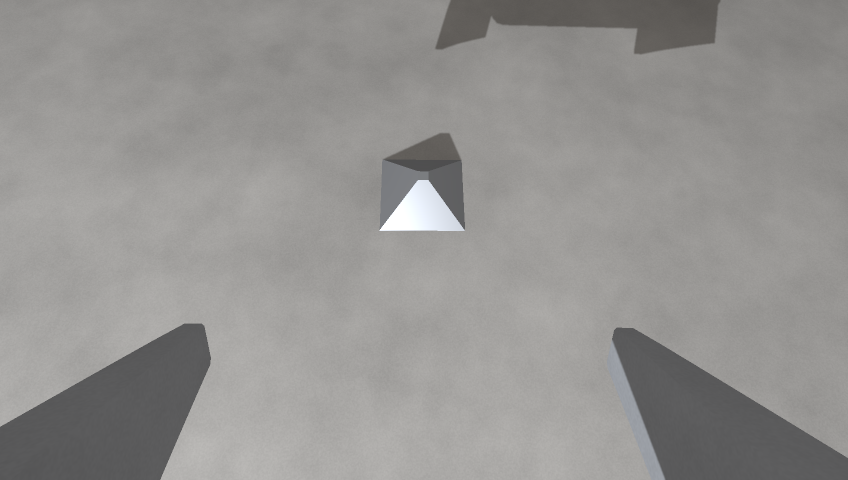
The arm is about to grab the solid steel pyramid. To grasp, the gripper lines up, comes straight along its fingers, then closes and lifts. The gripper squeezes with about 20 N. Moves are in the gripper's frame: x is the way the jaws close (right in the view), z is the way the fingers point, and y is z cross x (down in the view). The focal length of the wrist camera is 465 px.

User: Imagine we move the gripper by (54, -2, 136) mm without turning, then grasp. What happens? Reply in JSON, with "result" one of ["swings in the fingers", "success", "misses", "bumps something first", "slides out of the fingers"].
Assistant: {"result": "bumps something first"}

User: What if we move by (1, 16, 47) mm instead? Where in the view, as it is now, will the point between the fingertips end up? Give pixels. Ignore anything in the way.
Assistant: (415, 299)

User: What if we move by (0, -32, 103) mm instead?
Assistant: (414, 128)
